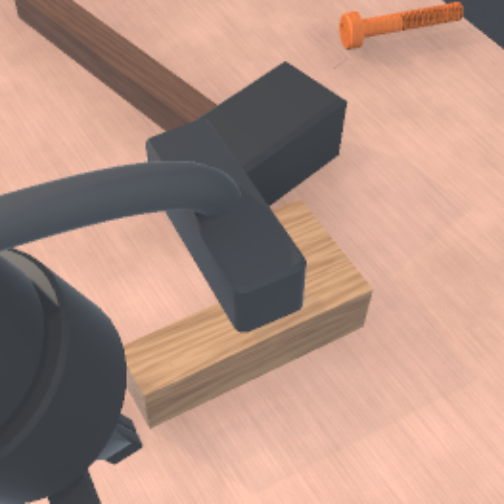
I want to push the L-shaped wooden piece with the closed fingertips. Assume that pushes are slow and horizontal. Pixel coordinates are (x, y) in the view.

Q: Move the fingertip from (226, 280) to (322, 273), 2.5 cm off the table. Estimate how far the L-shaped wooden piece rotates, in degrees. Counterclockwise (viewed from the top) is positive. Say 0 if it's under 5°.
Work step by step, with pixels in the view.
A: In the view, it goes mostly right.
The center of mass is at (258, 316). Projected to the push's height, it's at (258, 306).
The push's line passes above the center of mass.
Pushing right, above the center of mass, turns it clockwise.
Answer: -15
